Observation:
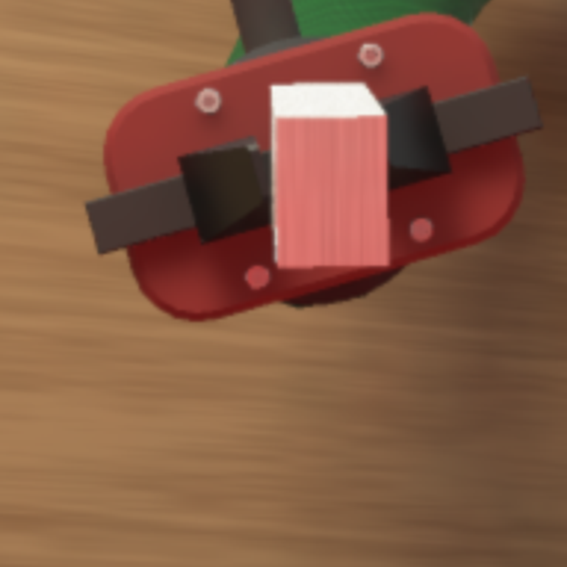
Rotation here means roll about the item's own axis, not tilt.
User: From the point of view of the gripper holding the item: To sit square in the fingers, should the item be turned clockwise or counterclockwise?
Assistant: Clockwise
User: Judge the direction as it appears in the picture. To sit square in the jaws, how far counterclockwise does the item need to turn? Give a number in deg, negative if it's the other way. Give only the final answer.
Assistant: 15
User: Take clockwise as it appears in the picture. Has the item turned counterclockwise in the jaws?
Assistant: No
